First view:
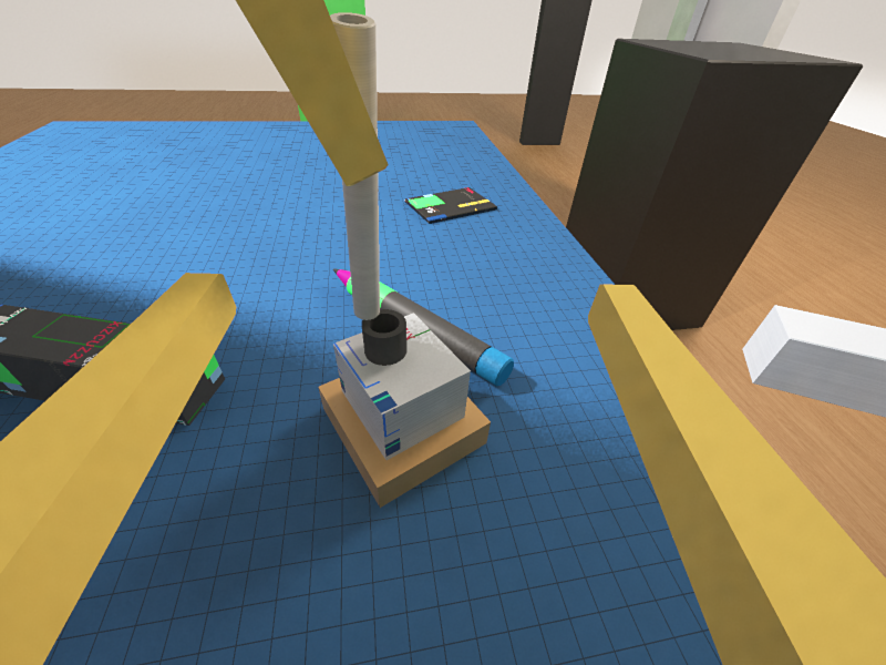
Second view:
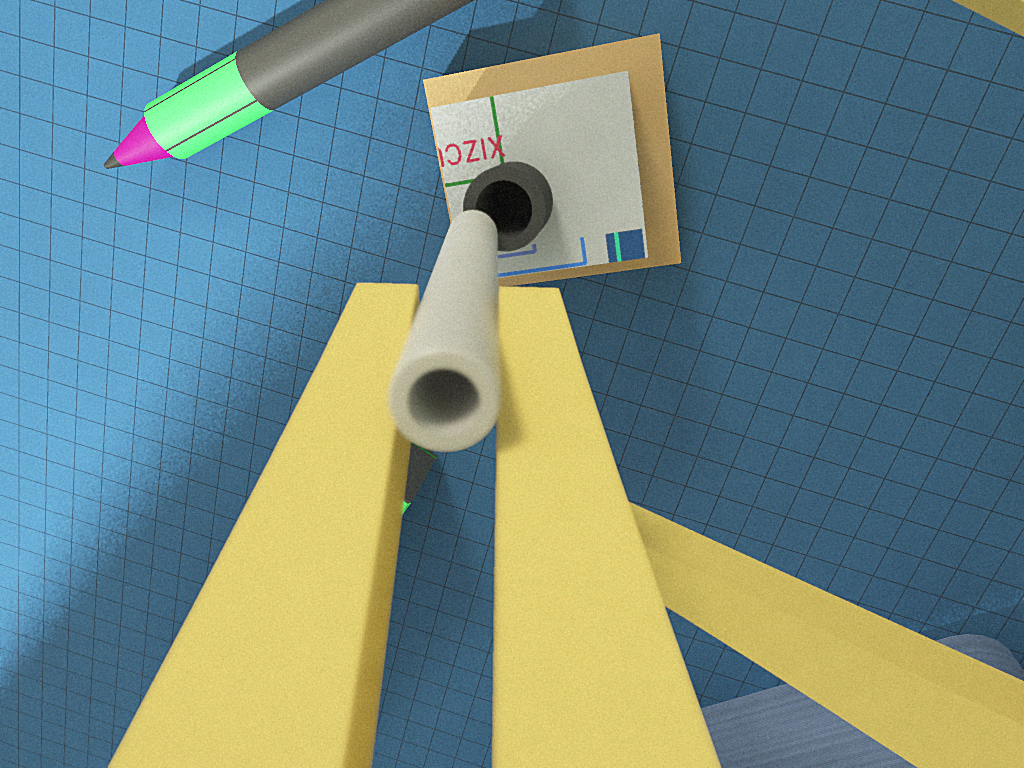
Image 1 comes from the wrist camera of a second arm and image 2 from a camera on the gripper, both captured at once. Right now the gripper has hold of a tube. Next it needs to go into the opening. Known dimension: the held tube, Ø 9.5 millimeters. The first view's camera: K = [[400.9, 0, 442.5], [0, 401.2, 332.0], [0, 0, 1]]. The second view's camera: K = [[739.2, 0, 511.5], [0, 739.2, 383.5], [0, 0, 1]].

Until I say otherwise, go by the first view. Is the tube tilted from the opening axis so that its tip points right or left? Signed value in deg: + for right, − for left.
-2.3
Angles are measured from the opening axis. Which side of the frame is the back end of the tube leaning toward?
Right
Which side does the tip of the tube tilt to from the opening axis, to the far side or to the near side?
Far side
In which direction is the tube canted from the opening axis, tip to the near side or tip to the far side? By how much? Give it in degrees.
Far side, 9.8°
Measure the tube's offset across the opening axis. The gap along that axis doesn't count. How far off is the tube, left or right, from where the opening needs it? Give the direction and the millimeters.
6 mm left
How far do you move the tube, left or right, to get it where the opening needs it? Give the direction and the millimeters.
6 mm right
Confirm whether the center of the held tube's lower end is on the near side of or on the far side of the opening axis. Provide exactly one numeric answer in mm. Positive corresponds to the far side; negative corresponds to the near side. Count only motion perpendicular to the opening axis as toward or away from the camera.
4
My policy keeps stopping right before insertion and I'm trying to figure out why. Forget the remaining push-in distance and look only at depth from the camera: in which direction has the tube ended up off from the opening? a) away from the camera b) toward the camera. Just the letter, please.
a
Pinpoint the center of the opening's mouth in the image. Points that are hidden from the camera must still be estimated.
[383, 323]
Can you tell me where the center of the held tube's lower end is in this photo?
[366, 310]
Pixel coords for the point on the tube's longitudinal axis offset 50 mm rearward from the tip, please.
[360, 186]
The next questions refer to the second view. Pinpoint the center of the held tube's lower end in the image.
[472, 234]
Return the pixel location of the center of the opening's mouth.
[503, 209]
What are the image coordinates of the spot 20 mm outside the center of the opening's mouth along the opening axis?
[484, 224]
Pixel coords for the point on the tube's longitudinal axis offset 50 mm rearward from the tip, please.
[462, 296]
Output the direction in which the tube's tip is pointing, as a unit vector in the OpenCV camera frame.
[-0.02, -0.35, 0.94]
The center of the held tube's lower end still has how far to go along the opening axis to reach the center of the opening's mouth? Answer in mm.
3 mm
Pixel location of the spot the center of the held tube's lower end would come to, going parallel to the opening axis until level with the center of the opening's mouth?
[476, 232]
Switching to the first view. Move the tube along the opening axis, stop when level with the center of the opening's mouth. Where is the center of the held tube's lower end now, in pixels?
[367, 317]
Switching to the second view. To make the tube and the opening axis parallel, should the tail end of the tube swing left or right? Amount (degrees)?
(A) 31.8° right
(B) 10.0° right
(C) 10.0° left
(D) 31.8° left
C
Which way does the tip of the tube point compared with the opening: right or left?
Left
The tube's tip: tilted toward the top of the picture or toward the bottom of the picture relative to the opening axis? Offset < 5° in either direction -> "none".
none
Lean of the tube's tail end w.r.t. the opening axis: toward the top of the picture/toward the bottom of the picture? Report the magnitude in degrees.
Down, 0.2°
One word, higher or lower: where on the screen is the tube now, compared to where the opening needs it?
lower
